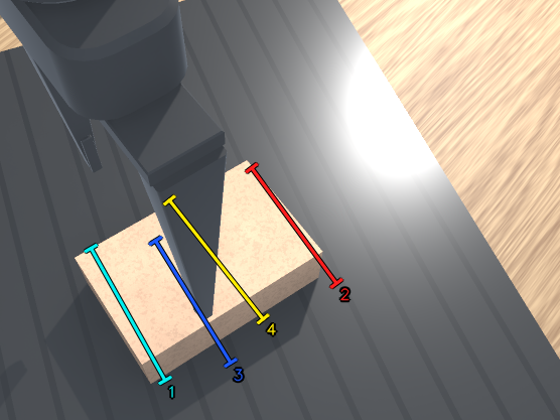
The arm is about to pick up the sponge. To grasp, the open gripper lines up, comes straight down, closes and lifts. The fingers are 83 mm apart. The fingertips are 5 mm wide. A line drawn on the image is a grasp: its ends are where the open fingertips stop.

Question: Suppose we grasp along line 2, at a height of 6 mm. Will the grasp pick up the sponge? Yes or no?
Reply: No
